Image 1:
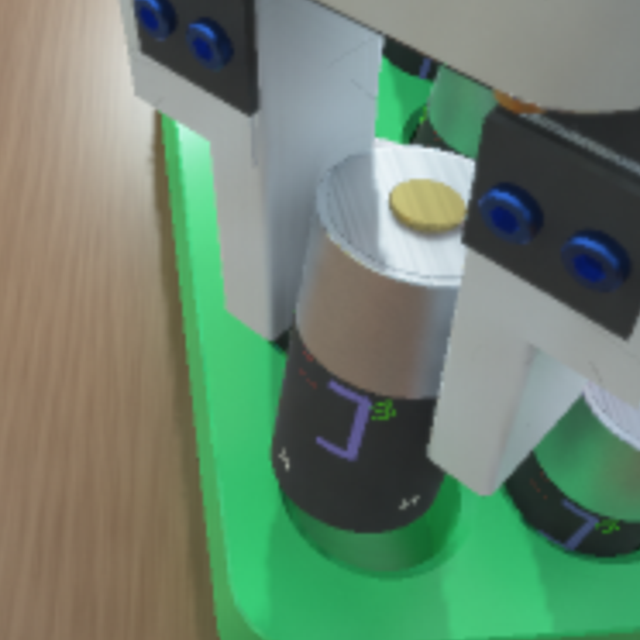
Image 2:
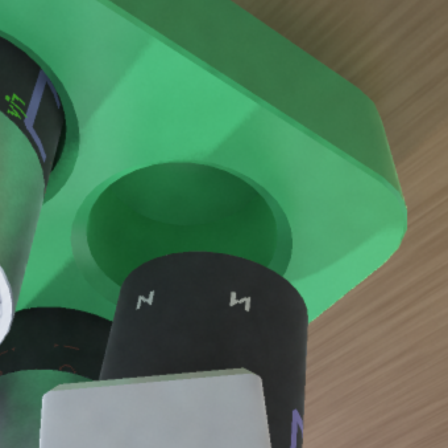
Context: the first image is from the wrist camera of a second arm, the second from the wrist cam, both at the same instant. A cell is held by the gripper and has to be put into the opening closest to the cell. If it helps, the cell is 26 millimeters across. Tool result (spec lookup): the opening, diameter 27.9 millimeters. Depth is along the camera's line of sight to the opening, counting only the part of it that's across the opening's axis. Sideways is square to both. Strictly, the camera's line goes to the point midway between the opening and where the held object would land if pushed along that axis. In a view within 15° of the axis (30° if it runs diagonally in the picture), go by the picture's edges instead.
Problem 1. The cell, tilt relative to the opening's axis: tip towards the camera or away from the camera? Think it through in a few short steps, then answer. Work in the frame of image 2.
If it were straight, the cell would be seen about 48° from end-on
It's seen about 56° from end-on
Its tail end leans 56 - 48 = 8° away from the camera, so its tip points towards the camera
Answer: Towards
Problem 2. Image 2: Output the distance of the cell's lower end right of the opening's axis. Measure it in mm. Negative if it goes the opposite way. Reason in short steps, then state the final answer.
Tip at (212, 309), opening at (180, 248)
Gap along the axis ≈ 9.0 mm
Pushed straight in, it lands at (212, 263)
Its miss has a component of 32.0 px right
Scale that way ≈ 6.9 px/mm
Offset = 32.0 / 6.9 = 4.6 mm
Answer: 4.6
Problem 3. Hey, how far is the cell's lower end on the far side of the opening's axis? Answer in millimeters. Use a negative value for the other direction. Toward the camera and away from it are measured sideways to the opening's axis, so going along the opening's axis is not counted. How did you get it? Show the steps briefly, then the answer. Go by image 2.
Image 2: tip at (212, 309), opening at (180, 248)
Image 1: tip at (355, 461), opening at (377, 482)
Let g be the gap along the axis, d the offset away from image 2's camera, and s the offset to the right in image 2
s ≈ 4.6 mm
In image 2 it looks 8.1 mm out along the axis: 0.68 g + 0.73 d - 0.02 s = 8.1
In image 1 it looks -4.3 mm across the axis (right is positive): -0.93 d - 0.36 s = -4.3
Solving: g = 9.0 mm, d = 2.8 mm
Answer: 2.8
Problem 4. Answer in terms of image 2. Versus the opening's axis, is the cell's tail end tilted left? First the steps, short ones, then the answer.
Tip at (212, 309)
10 mm back along its center line: (203, 373)
If it were straight, that would be at (212, 367)
The difference has a component of 8.6 px left
At about 7.78 px/mm, that's 8.6 / 7.78 = 1.1 mm
Its tail end leans asin(1.1 / 10) = 6° that way, so its tip points right
Answer: Yes
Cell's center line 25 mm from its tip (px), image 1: (385, 351)
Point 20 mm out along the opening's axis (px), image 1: (406, 423)
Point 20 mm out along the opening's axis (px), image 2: (175, 358)
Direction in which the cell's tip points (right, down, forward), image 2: [0.16, -0.75, 0.64]
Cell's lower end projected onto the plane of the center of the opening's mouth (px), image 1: (344, 486)
